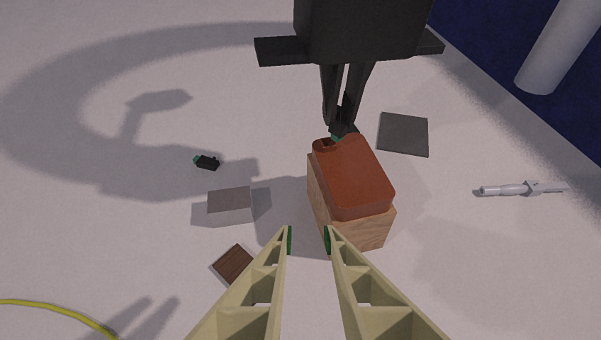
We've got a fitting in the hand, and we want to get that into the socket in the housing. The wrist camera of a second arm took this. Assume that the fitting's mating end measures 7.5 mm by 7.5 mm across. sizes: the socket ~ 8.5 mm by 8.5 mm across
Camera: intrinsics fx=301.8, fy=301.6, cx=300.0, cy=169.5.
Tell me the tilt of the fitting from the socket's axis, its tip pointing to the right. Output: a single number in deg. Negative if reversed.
4
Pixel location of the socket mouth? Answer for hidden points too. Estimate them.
[328, 141]
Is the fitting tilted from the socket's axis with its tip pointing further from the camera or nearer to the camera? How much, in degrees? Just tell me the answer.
nearer, 5°
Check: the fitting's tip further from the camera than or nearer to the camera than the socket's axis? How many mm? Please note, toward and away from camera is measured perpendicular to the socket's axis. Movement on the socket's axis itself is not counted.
nearer, 0.6 mm
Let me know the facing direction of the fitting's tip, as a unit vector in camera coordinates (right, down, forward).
[0.07, 0.72, 0.69]
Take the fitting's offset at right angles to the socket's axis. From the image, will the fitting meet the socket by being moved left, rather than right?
Yes
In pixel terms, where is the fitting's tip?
[337, 138]
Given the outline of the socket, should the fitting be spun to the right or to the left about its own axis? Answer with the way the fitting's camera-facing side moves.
left
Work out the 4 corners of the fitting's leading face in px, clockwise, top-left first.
[330, 138], [337, 134], [344, 138], [337, 142]
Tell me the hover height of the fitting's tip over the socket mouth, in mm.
4.6 mm
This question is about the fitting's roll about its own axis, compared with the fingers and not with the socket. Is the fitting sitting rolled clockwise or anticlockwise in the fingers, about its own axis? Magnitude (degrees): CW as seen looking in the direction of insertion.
Hard to tell from this view: somewhere between 24° anticlockwise and 60° anticlockwise. I'd look again from closer, or from another side.
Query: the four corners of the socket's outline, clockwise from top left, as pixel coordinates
[321, 139], [331, 137], [334, 144], [324, 146]
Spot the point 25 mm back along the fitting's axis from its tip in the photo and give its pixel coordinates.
[337, 111]
